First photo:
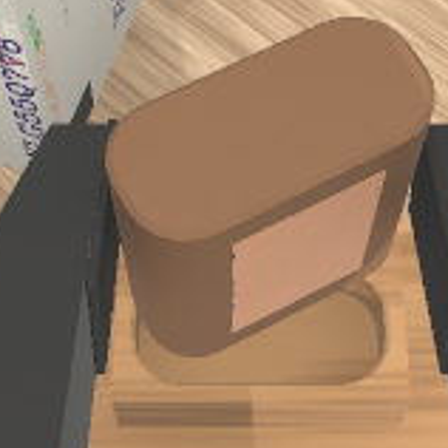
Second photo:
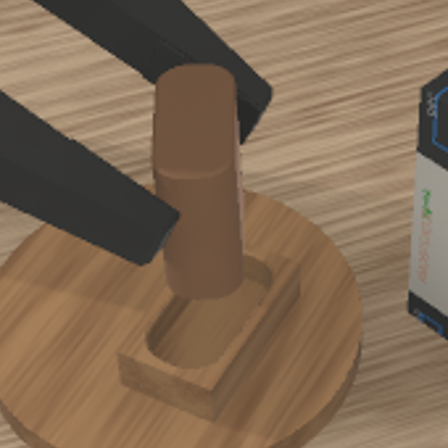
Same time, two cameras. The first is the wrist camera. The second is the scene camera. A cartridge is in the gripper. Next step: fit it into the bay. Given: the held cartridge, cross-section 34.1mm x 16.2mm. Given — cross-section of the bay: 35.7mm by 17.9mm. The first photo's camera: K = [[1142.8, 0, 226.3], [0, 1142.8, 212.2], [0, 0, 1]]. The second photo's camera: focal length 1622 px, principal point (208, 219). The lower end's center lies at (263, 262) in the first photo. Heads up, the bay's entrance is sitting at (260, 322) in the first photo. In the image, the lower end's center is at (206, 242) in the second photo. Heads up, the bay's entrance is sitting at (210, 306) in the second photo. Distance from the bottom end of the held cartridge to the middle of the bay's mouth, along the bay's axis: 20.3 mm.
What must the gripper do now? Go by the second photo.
Twist the cartridge 28° clockwise, as seen from its tail end. Then guide it straight in.
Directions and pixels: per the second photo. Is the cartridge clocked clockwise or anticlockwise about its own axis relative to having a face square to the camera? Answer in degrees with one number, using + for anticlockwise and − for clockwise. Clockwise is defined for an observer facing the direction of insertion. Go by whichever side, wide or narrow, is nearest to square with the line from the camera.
-5
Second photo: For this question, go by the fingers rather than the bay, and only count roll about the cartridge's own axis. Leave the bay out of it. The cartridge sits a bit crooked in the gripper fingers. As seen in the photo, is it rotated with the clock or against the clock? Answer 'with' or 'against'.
against
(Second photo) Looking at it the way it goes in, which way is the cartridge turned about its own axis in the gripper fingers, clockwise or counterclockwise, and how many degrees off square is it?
28° counterclockwise
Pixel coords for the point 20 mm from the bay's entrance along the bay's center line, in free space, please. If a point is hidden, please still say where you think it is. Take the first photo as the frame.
(264, 263)
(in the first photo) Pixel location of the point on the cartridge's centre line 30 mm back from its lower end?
(271, 146)
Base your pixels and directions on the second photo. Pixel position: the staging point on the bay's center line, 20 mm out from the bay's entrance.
(206, 243)
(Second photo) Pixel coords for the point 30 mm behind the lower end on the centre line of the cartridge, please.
(195, 137)
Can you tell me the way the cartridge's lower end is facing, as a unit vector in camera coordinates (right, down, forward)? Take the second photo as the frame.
[0.07, 0.71, 0.70]
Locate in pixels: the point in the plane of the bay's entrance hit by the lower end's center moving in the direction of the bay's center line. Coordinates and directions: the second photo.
(210, 305)
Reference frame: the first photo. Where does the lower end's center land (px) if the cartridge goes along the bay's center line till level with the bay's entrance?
(259, 322)
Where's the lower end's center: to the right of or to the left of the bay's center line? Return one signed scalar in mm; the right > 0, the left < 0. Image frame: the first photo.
0
